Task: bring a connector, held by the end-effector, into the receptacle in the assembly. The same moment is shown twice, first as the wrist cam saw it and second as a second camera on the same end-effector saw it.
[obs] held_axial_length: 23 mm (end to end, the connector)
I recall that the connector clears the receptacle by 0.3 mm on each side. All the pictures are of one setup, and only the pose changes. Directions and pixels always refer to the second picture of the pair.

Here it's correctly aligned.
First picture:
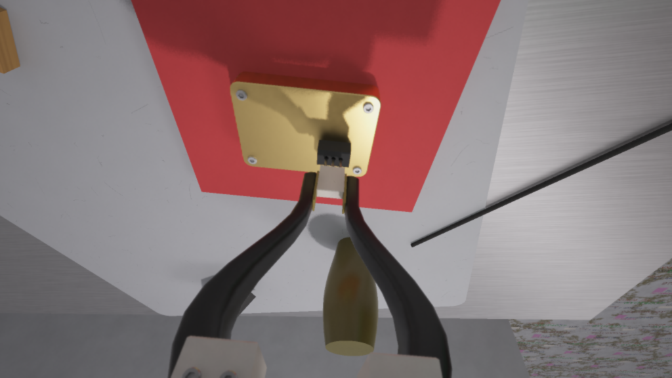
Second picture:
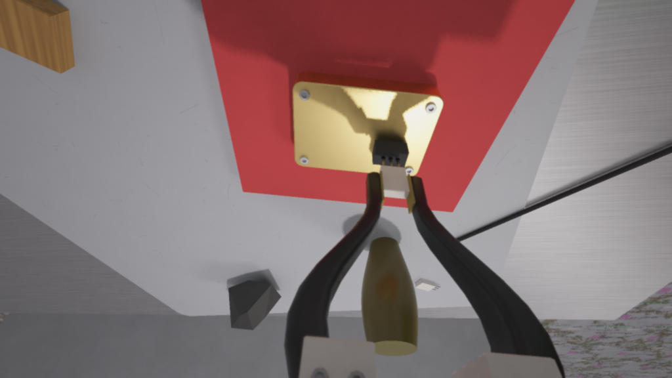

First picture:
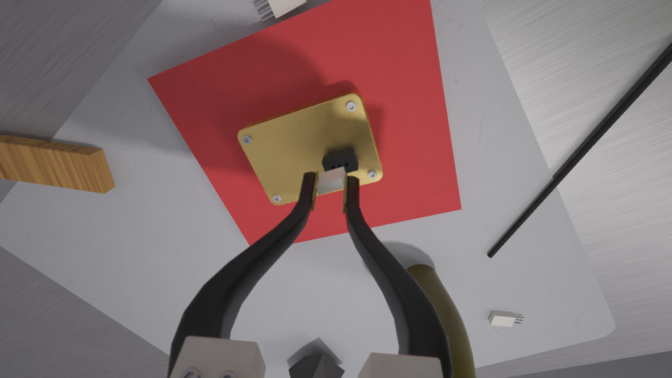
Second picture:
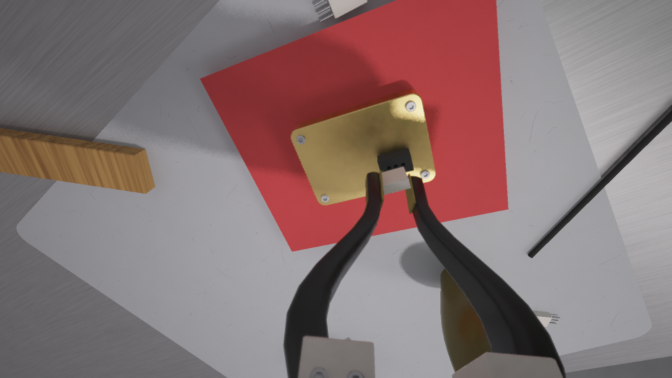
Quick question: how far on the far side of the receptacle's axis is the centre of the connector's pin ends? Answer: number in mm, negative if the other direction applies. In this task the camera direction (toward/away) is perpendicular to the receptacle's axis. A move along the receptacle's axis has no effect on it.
0
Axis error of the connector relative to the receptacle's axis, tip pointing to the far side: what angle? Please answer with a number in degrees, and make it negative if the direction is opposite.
7
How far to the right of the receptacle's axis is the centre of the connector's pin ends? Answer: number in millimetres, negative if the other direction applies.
-3
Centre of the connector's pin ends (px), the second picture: (391, 169)
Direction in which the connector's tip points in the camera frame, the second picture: [0.09, -0.39, 0.92]
